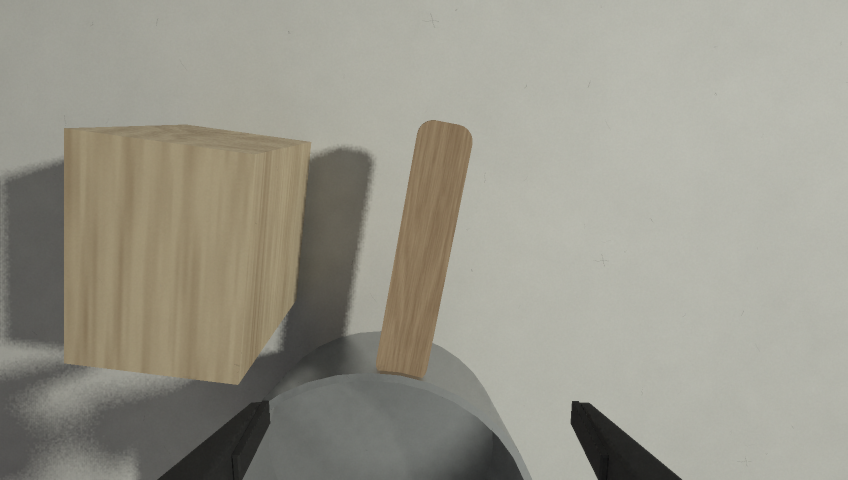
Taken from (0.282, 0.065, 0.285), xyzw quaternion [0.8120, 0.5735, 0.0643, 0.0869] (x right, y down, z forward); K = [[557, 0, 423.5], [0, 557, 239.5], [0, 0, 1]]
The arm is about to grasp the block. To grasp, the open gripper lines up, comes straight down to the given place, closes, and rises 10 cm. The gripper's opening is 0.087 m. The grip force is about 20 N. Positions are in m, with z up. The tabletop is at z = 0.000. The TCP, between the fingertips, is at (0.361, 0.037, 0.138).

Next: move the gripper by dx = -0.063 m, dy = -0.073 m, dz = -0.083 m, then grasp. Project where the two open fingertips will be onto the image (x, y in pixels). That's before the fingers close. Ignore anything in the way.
(103, 233) and (310, 234)

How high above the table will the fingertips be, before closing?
0.056 m

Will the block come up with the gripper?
Yes.

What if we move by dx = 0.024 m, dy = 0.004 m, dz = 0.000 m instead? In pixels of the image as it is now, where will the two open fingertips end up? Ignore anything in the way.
(313, 477) and (605, 477)

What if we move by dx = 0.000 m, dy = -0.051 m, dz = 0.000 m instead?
(110, 464) and (405, 464)
